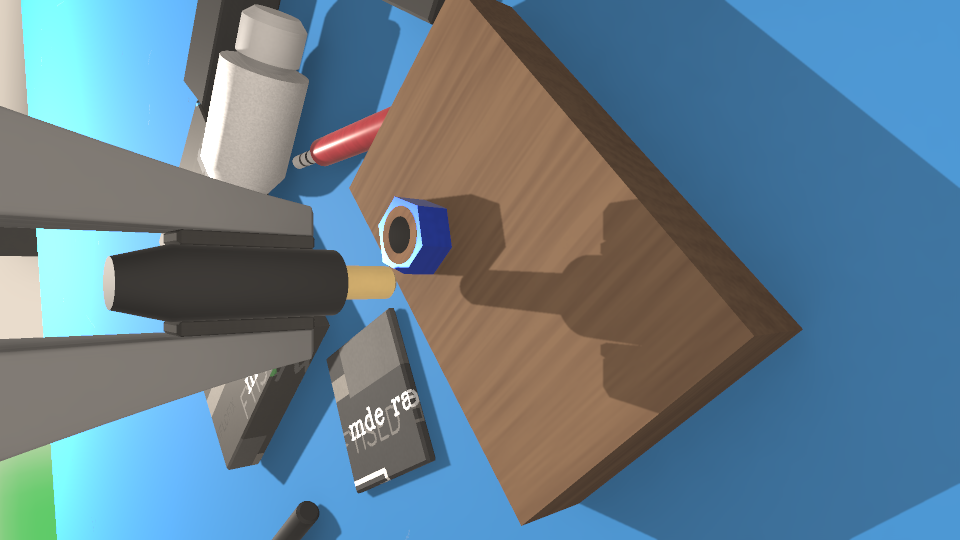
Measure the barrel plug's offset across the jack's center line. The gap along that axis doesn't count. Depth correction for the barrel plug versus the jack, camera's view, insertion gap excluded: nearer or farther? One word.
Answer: nearer
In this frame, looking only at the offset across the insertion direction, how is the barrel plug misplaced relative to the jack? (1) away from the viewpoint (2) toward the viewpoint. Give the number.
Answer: 1
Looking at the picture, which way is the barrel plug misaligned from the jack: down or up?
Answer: Down
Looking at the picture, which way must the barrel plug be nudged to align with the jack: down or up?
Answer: Up
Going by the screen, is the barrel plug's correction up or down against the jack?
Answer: The correction is up on the screen.
